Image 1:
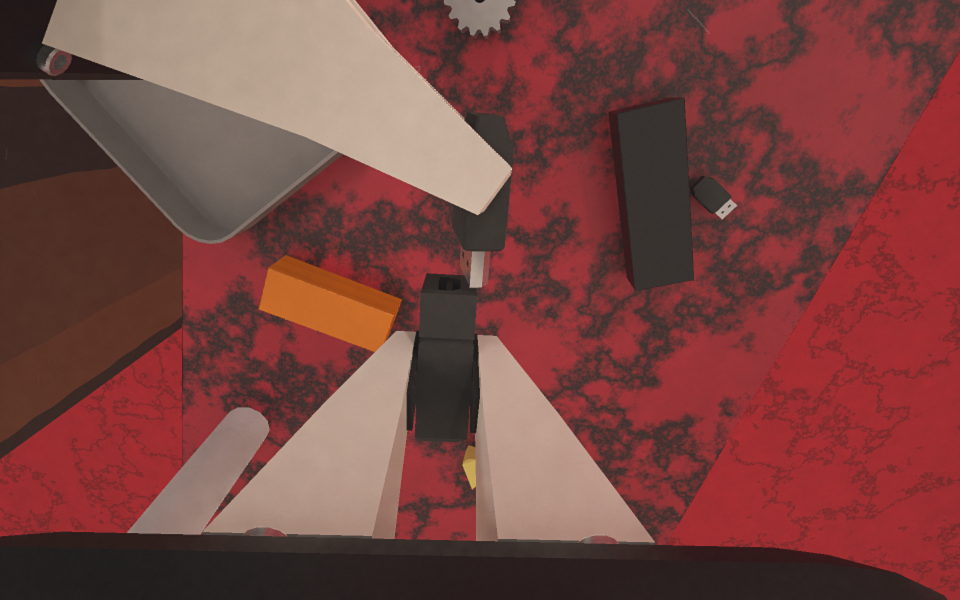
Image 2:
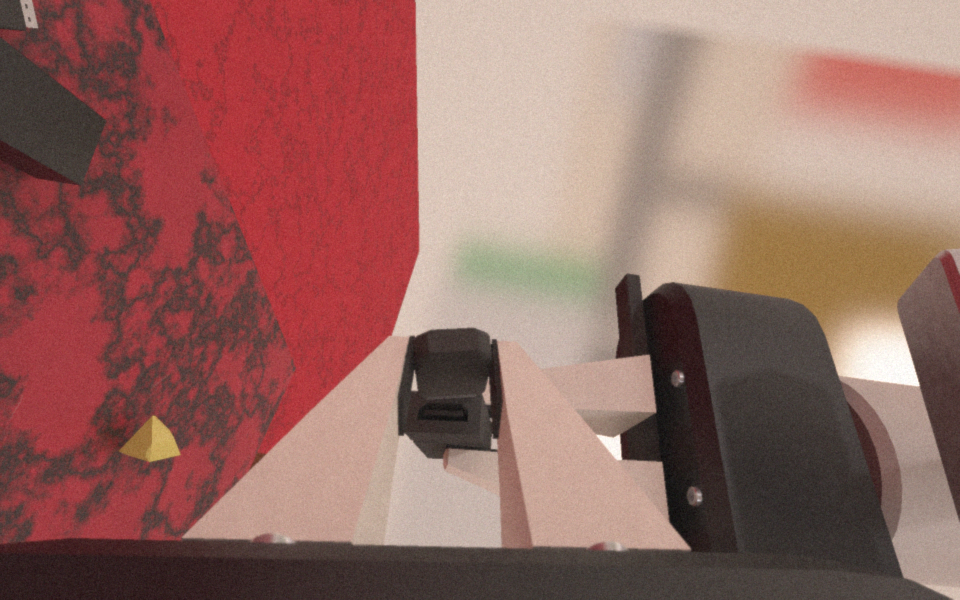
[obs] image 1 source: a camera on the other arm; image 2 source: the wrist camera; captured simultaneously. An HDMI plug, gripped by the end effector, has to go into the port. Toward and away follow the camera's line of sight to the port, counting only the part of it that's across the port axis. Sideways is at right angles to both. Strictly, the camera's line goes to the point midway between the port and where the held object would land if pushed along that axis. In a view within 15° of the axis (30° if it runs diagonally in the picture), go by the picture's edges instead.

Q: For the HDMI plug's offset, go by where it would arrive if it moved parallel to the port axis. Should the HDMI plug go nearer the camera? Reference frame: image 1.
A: No

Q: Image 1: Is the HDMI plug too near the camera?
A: Yes

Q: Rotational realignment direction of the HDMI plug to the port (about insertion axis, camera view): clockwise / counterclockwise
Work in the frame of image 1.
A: clockwise

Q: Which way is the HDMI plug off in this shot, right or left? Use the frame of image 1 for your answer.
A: It's off to the right.

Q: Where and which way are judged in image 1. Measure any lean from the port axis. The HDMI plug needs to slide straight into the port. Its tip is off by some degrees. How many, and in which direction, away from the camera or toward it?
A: 10 degrees, away from the camera.

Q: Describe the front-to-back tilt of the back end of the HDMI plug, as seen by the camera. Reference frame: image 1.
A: Leaning toward the camera
